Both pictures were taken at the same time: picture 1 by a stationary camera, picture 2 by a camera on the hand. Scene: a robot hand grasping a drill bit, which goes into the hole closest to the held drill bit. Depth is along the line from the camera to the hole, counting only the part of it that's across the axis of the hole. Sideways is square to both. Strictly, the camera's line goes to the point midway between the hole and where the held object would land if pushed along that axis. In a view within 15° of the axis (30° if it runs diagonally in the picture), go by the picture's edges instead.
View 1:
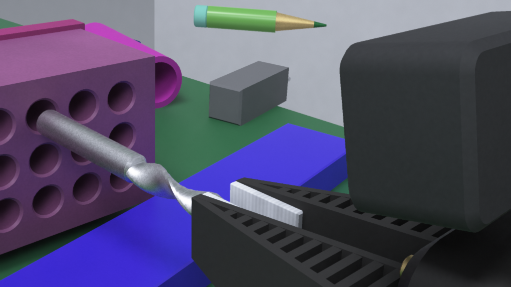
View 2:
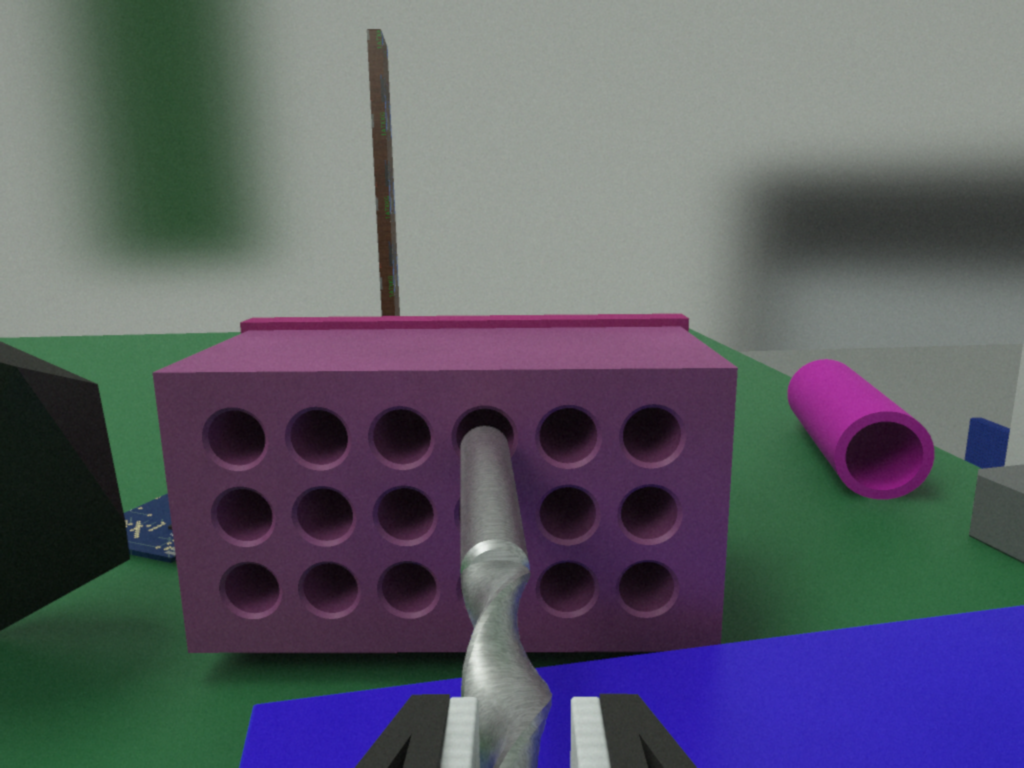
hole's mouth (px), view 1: (42, 116)
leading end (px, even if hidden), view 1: (46, 121)
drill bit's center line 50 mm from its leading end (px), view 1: (153, 178)
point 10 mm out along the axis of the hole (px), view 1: (59, 125)
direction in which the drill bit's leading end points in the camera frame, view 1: [-0.76, -0.34, 0.55]
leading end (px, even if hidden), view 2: (484, 447)
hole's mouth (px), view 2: (484, 437)
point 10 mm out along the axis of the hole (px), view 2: (482, 455)
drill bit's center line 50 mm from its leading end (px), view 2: (498, 604)
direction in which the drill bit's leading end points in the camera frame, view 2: [-0.07, -0.28, 0.96]
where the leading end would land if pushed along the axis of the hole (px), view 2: (484, 443)
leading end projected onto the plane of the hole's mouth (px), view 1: (43, 119)

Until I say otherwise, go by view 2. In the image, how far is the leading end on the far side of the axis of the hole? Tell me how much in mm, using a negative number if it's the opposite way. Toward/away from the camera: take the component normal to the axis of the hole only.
1.1

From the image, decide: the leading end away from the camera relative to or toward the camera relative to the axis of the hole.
away

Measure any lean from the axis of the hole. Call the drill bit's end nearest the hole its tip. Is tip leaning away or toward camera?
toward

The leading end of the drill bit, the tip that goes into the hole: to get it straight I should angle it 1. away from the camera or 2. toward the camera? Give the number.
1

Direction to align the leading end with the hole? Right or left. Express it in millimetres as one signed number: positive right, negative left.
-0.2

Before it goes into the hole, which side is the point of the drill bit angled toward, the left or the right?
It's angled toward the left.

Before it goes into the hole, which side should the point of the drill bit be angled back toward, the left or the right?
It should be angled back toward the right.

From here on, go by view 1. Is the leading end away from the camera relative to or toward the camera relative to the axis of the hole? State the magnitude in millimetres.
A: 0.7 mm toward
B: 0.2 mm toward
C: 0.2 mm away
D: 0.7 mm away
D
